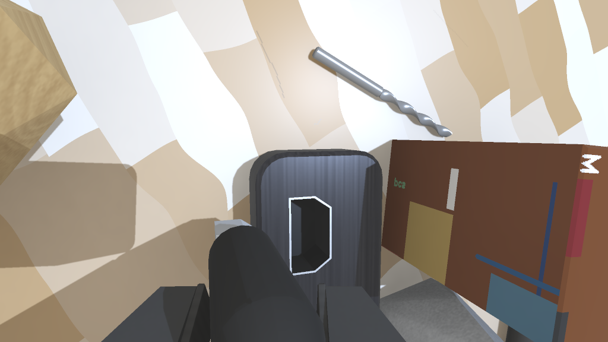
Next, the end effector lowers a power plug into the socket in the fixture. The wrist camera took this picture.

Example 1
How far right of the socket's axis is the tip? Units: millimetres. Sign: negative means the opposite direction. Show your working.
Tip at (237,257), socket at (310,235)
Gap along the axis ≈ 0.2 mm
Pushed straight in, it lands at (237,257)
Its miss has a component of 74.0 px left
Scale that way ≈ 3.34 px/mm
Offset = 74.0 / 3.34 = 22.2 mm
So: -22.2
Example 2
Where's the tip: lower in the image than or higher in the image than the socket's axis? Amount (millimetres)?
lower, 4.3 mm
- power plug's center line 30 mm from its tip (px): (252,313)
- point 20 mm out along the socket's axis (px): (336,259)
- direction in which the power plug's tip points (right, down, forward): [-0.30, -0.11, 0.95]
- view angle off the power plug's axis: 22°
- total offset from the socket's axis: 22.6 mm
